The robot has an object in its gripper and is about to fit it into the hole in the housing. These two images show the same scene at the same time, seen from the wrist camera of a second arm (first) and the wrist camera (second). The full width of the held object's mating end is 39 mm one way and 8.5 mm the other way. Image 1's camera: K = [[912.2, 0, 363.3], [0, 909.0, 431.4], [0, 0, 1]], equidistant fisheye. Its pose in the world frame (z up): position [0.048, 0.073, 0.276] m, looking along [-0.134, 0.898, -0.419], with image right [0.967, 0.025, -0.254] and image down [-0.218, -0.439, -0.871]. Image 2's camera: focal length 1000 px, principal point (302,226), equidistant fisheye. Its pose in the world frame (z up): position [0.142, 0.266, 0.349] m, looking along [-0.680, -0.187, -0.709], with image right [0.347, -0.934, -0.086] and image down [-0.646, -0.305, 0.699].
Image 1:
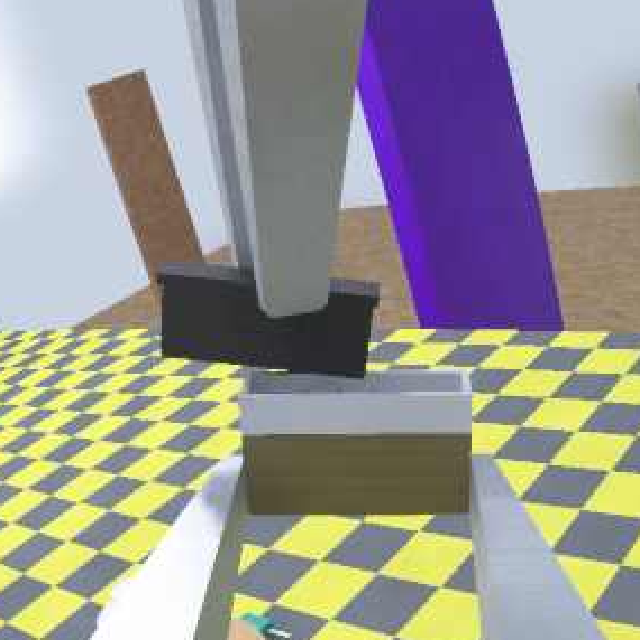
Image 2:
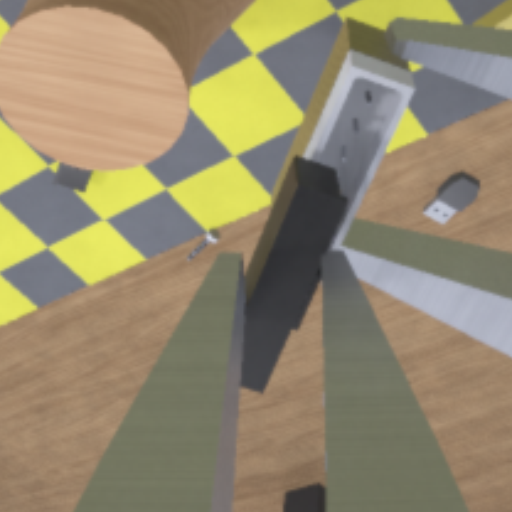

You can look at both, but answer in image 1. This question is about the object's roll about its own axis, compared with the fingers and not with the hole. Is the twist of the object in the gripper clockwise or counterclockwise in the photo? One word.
clockwise
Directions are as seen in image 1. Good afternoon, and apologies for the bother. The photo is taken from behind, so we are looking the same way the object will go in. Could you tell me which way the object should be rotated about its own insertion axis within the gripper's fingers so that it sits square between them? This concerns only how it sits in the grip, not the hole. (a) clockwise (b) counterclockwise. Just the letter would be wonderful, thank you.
b
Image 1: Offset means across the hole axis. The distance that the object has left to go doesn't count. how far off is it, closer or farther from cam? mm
farther, 6.9 mm
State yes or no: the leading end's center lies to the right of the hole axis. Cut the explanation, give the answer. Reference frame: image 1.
no
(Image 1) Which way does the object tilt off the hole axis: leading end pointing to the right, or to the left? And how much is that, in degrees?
8 degrees left
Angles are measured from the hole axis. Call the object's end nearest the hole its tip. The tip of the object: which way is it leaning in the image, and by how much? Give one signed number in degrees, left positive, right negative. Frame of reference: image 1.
8°
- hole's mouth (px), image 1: (355,382)
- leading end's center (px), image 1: (263,360)
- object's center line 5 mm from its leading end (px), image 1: (265,335)
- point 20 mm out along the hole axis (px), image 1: (352,279)
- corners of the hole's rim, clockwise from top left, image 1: (252,374), (460,372), (464,391), (246,394)
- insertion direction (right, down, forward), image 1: [0.02, 0.90, 0.44]
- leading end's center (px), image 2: (277,252)
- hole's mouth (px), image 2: (338,177)
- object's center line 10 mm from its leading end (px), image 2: (278,277)
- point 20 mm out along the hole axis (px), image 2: (341,236)
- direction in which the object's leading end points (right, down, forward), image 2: [-0.04, -0.42, 0.91]
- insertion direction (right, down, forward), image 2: [0.00, -0.53, 0.85]
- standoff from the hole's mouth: 2.7 mm
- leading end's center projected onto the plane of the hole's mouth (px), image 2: (277,244)
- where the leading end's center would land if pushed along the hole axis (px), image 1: (264,373)
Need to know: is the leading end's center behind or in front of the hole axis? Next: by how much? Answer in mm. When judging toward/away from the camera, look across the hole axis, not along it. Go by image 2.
14.6 mm behind
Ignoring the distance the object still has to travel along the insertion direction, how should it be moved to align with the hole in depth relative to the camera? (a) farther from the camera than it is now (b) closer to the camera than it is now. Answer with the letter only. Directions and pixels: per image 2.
b
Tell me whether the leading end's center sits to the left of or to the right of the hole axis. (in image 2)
left
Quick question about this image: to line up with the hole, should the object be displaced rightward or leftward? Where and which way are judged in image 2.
It should be displaced rightward.
